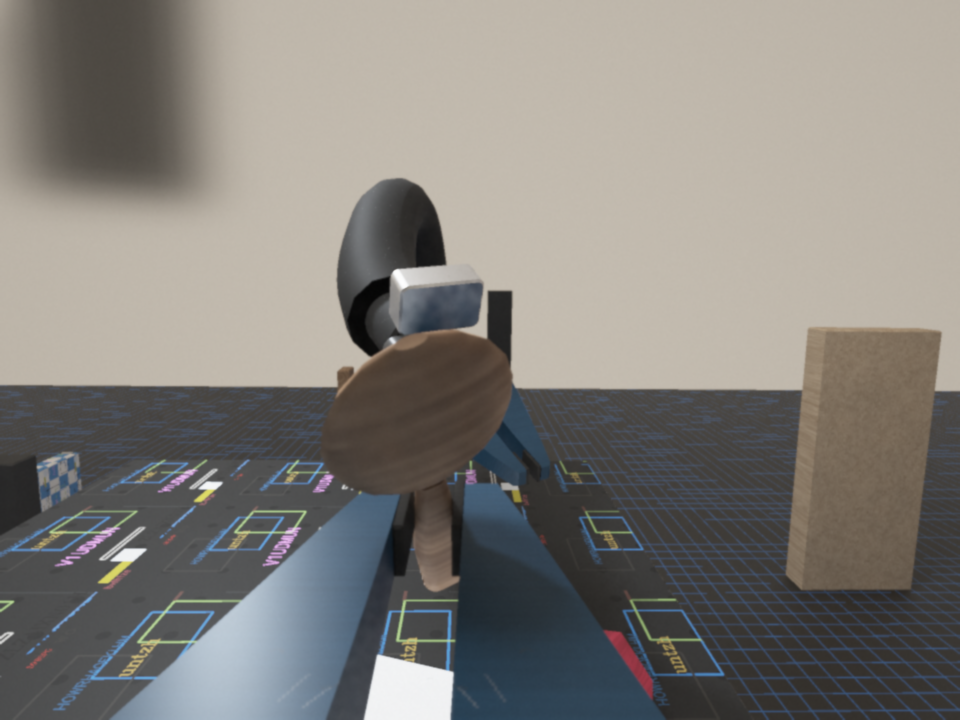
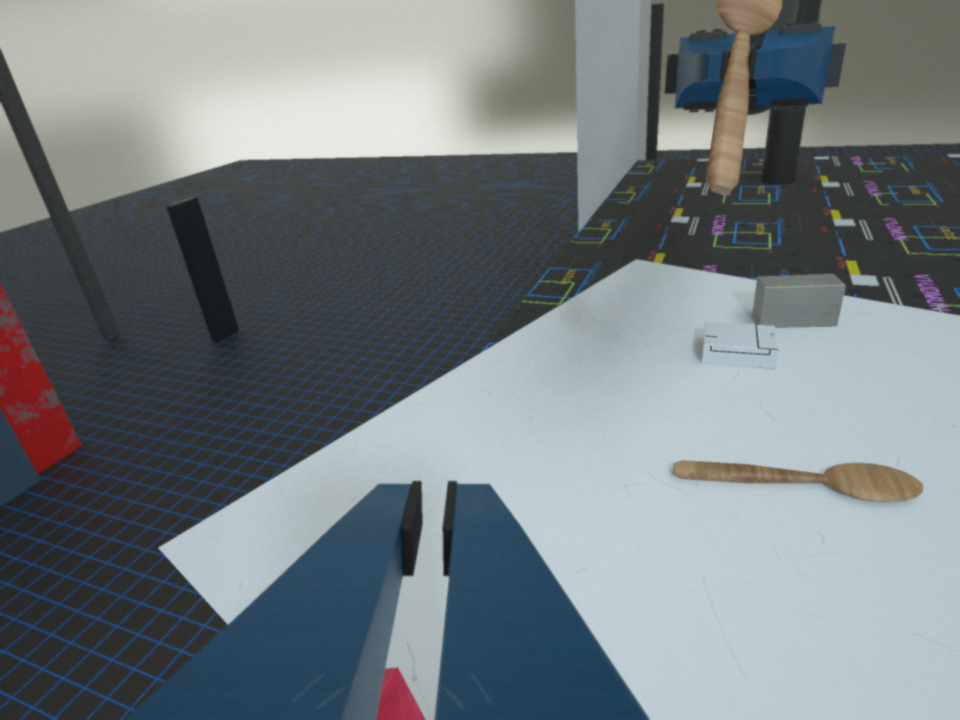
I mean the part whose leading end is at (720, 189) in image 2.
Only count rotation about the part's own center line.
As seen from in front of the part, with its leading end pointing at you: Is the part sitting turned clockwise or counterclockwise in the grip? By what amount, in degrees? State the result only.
clockwise, 25.6 degrees
